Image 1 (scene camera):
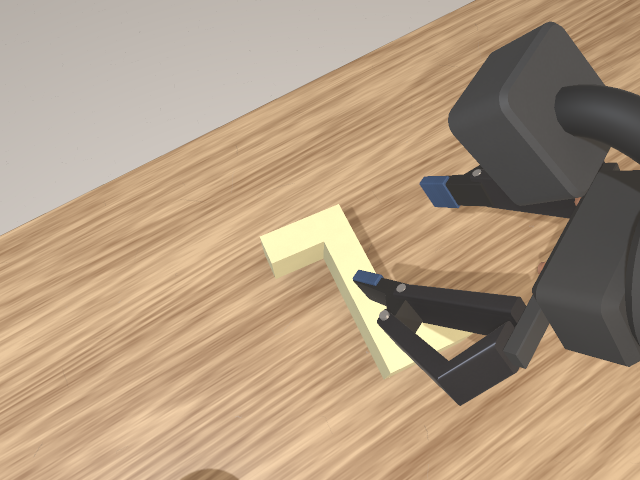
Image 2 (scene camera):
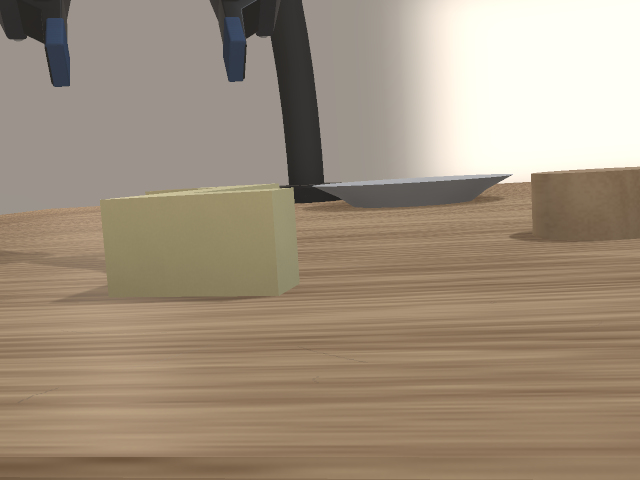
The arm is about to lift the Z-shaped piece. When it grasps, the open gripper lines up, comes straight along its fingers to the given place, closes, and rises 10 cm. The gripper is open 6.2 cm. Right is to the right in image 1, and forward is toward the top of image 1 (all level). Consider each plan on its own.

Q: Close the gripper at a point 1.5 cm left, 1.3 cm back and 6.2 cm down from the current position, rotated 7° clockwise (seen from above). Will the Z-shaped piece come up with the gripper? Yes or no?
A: Yes

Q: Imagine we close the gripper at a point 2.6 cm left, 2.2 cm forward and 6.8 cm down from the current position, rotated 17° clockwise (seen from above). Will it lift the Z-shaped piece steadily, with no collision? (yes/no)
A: yes

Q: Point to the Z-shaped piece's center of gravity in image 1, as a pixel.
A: (360, 289)

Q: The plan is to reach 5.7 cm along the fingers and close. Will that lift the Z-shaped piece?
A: No.

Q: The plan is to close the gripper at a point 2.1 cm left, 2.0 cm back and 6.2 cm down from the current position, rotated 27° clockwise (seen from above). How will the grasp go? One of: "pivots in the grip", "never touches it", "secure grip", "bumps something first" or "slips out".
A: secure grip

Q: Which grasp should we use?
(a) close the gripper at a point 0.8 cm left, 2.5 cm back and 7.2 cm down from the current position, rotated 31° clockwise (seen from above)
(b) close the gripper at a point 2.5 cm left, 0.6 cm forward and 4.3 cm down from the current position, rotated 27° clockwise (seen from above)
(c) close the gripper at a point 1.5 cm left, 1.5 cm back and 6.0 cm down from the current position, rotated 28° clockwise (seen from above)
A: (c)

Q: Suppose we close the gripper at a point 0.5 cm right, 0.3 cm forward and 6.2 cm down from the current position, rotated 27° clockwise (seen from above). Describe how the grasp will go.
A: A finger hits the Z-shaped piece on the way in.

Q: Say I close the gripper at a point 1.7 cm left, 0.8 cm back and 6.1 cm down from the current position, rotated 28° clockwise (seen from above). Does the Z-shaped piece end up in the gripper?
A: Yes.

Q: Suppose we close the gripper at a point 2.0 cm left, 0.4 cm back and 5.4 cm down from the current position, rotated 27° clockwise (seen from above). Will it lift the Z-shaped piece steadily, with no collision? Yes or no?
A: Yes
